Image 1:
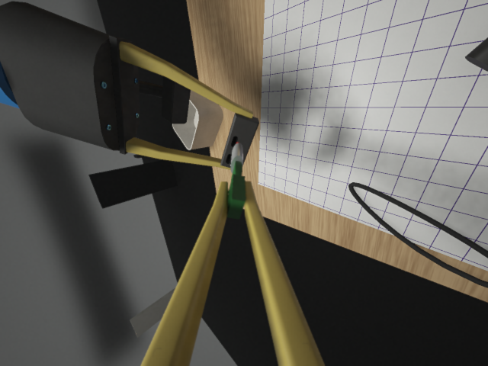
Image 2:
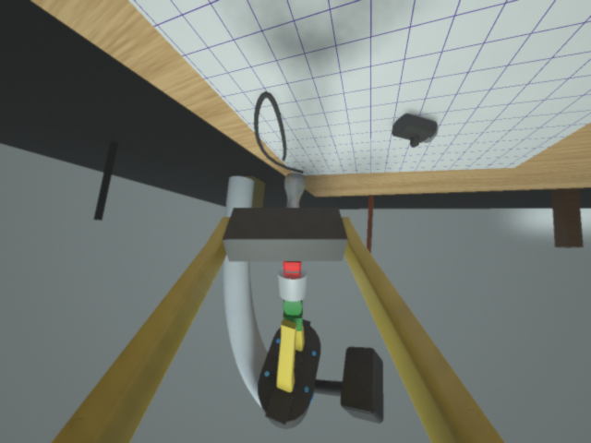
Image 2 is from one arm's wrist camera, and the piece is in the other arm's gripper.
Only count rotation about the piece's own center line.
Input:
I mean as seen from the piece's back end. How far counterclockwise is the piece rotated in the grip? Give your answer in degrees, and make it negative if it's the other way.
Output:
-14
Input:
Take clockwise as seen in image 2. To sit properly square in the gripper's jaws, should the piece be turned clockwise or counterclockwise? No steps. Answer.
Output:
clockwise
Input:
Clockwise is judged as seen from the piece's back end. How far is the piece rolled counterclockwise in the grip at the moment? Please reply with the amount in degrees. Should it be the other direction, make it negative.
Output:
-14
